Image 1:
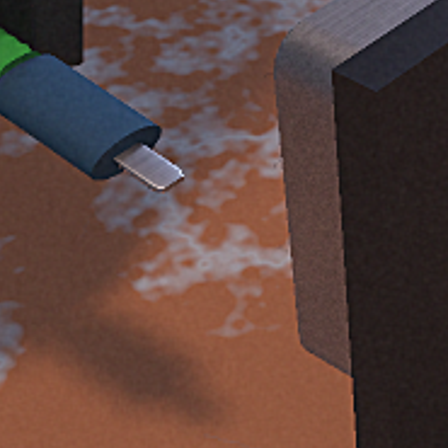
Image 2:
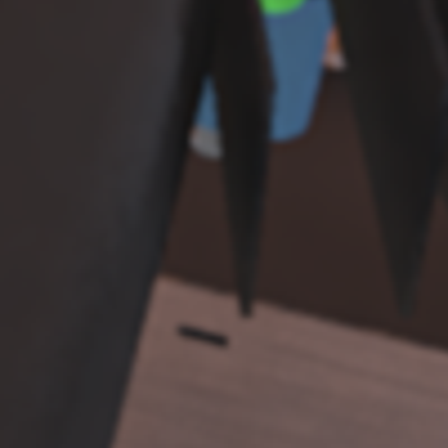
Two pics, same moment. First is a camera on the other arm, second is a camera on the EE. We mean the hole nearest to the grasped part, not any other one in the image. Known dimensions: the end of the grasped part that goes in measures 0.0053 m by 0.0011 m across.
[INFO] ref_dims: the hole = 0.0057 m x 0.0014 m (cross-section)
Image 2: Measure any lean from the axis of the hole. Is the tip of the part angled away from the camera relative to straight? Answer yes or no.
yes

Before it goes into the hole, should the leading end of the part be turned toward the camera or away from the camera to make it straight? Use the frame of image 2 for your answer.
toward

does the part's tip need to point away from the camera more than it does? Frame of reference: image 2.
no

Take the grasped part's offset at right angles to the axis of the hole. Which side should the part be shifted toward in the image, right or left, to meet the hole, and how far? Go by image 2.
Right, 1.3 mm

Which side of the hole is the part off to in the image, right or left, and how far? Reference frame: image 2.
Left, 1.3 mm
